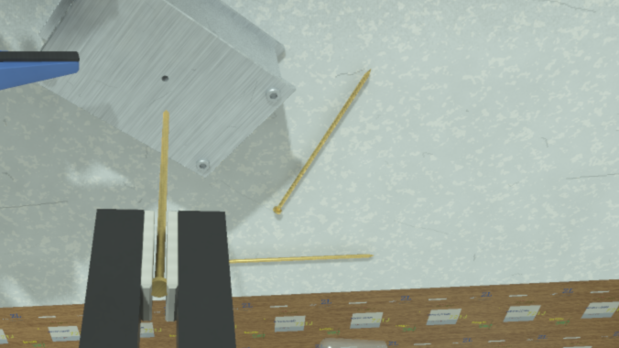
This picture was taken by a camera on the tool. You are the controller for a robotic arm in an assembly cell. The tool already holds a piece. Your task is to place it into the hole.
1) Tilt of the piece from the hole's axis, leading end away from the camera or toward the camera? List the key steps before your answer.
Leading end at (166, 110)
50 mm back along its center line: (162, 200)
If it were straight, that would be at (163, 232)
The difference has a component of 29.0 px toward the camera
At about 3.04 px/mm, that's 29.0 / 3.04 = 9.5 mm
Its back end leans asin(9.5 / 50) = 11° that way, so its leading end points away from the camera
Final answer: away

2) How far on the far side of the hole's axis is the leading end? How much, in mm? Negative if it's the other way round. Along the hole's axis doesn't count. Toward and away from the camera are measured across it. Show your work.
Leading end at (166, 110), hole at (165, 78)
Gap along the axis ≈ 21.1 mm
Pushed straight in, it lands at (167, 72)
Its miss has a component of 6.0 px toward the camera
Scale that way ≈ 2.62 px/mm
Offset = 6.0 / 2.62 = 2.3 mm
Final answer: -2.3
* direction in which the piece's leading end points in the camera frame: [0.00, -0.49, 0.87]
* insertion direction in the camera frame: [0.00, -0.65, 0.76]
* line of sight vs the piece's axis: 24 degrees
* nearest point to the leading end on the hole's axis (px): (164, 116)
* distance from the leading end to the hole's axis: 2.4 mm
